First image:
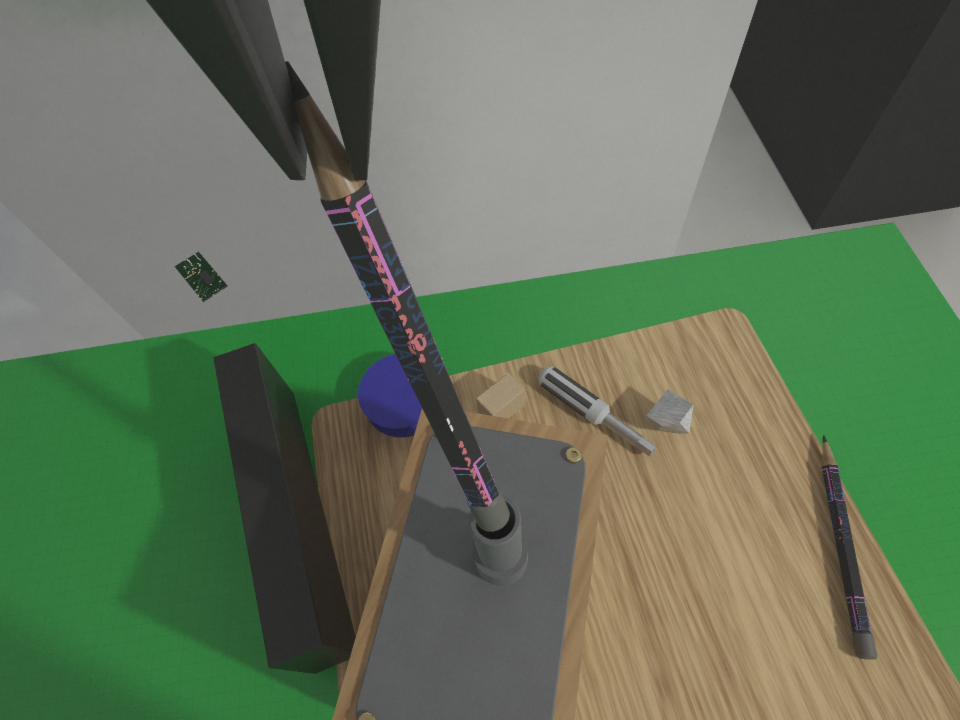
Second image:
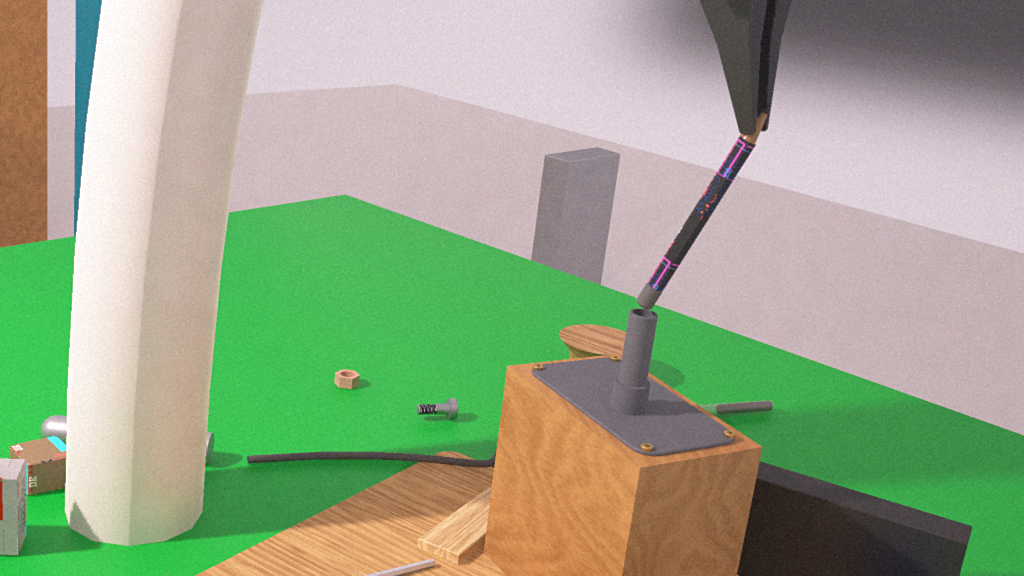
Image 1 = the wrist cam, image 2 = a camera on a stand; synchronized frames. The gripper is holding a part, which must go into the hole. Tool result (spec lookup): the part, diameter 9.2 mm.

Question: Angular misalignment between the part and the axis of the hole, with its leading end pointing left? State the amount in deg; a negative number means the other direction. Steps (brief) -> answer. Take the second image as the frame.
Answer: Leading end at (643, 305)
50 mm back along its center line: (694, 223)
If it were straight, that would be at (658, 210)
The difference has a component of 37.8 px right
At about 2.05 px/mm, that's 37.8 / 2.05 = 18.4 mm
Its top leans asin(18.4 / 50) = 22° that way, so its leading end points left
Final answer: 22
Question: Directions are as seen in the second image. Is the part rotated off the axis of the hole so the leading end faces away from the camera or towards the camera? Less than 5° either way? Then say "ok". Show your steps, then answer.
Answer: If it were straight, the part would be seen about 72° from end-on
It's seen about 71° from end-on
Its top leans 72 - 71 = 1° towards the camera, so its leading end points away from the camera
Final answer: ok
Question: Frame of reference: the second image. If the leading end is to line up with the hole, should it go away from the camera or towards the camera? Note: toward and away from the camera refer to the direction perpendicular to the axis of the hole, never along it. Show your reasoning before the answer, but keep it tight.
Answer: The second image: leading end at (643, 305), hole at (643, 313)
The first image: leading end at (494, 518), hole at (494, 518)
Let g be the gap along the axis, d the offset away from the second image's camera, and s the offset to the right in the second image
s ≈ -0.8 mm
In the second image it looks 3.8 mm out along the axis: 0.95 g + 0.32 d = 3.8
In the first image it looks -0.2 mm across the axis (right is positive): -0.87 d - 0.5 s = -0.2
Solving: g = 3.8 mm, d = 0.7 mm
Final answer: towards
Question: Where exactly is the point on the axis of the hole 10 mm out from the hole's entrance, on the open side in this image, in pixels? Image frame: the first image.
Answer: (492, 508)
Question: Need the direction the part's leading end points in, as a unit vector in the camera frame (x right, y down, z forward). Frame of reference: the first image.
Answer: [0.27, 0.72, 0.64]
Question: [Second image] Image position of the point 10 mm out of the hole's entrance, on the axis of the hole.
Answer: (646, 294)
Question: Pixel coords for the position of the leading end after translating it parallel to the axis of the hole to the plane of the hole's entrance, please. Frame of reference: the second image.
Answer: (642, 312)
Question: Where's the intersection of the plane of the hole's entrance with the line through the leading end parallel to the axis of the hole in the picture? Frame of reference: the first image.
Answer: (494, 522)
